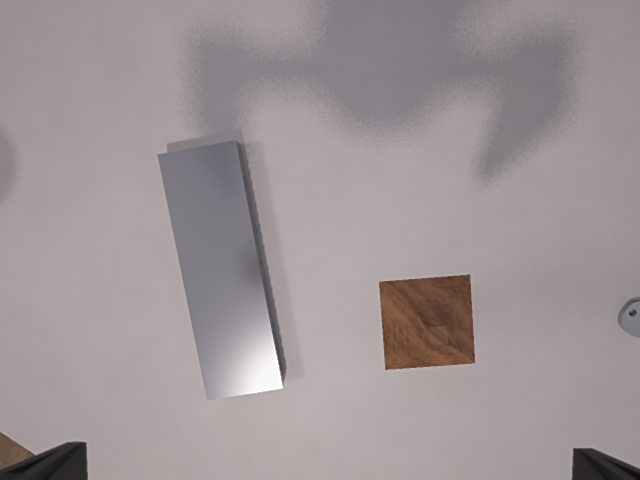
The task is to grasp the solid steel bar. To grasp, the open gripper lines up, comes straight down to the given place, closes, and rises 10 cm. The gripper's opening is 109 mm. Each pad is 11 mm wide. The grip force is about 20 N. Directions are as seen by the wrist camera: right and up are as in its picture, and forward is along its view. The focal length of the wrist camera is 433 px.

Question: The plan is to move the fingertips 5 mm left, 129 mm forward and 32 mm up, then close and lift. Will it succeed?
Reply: No
